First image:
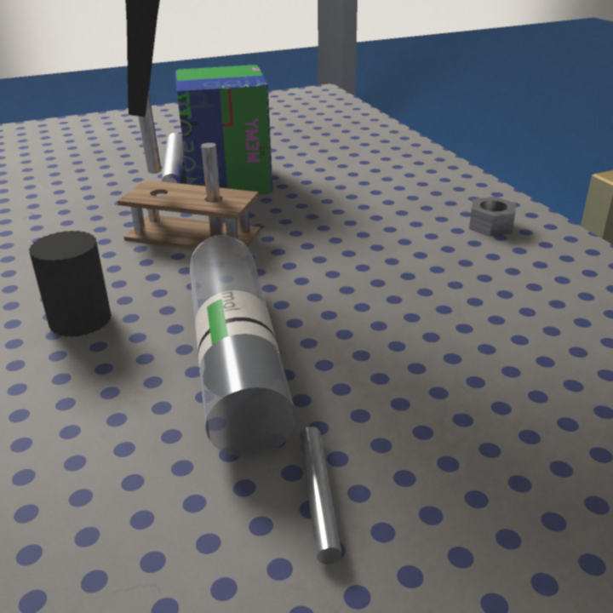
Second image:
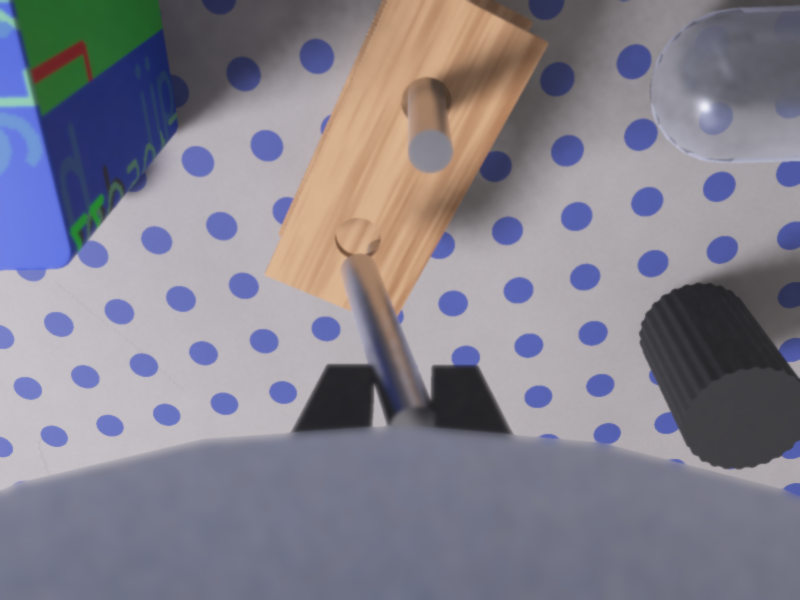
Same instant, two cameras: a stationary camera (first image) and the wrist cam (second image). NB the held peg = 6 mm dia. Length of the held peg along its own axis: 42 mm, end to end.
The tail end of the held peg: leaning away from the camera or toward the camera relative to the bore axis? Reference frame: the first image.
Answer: Toward
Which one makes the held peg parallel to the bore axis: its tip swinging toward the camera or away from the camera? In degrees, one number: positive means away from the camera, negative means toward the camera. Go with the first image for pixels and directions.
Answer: -12.0
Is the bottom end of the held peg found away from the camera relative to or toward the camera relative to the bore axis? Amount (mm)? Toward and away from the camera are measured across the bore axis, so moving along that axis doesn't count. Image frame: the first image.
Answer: 0.6 mm toward
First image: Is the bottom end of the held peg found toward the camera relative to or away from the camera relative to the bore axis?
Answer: Toward
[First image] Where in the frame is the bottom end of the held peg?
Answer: [154, 170]
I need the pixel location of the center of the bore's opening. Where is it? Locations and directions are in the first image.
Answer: [158, 192]
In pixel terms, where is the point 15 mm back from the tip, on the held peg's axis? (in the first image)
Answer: [149, 139]
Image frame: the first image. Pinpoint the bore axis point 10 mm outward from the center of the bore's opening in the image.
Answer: [156, 171]
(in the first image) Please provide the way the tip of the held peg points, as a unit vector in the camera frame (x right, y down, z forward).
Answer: [-0.01, 0.72, 0.70]
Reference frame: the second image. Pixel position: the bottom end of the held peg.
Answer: [358, 270]
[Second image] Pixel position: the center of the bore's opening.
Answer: [358, 239]
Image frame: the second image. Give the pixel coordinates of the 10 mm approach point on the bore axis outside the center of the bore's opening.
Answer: [354, 265]
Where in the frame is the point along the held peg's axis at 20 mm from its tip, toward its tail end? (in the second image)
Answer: [381, 333]
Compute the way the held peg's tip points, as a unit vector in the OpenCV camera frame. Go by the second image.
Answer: [-0.20, -0.48, 0.86]
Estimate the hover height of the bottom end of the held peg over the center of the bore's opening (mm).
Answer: 11.0
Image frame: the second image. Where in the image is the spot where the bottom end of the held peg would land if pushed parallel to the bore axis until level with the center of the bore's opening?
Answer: [361, 241]
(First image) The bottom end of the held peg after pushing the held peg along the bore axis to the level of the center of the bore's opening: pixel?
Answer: [157, 193]
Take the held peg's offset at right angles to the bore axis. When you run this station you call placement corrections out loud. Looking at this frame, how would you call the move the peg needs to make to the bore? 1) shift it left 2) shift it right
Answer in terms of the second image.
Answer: 1
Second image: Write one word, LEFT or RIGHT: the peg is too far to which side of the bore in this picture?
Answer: RIGHT
